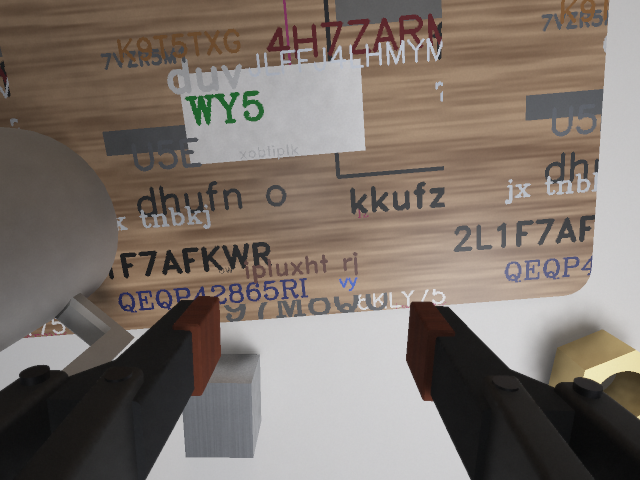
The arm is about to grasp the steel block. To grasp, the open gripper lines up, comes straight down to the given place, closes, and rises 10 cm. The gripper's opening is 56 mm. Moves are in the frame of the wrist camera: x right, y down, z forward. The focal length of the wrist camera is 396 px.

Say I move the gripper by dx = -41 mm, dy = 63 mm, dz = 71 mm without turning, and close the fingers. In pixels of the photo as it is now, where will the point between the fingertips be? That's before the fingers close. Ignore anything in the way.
[231, 427]

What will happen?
It's held firmly, and lifts cleanly.

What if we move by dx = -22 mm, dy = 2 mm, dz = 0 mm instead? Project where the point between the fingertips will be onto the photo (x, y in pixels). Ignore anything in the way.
[239, 337]

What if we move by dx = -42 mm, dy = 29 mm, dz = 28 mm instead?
[202, 390]

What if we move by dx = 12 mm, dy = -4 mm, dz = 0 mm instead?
[354, 315]

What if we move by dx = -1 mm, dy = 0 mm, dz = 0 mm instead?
[310, 329]

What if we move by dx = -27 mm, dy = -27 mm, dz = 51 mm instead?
[253, 239]

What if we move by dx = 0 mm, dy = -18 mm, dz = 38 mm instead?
[316, 263]
